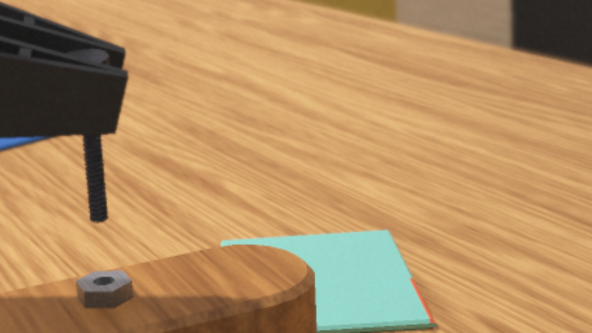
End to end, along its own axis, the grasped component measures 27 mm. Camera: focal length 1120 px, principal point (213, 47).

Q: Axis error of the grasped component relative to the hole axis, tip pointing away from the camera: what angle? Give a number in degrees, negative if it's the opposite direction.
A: 9
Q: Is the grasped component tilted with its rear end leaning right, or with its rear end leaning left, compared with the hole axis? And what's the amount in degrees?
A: 0°
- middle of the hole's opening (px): (103, 280)
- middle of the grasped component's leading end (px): (99, 218)
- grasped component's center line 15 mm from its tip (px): (91, 132)
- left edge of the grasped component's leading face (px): (89, 219)
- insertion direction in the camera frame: [0.06, 0.98, 0.20]
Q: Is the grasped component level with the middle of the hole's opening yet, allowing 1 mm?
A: no
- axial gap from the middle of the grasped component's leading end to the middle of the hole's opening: 10.5 mm
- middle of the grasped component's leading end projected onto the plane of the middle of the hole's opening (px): (104, 281)
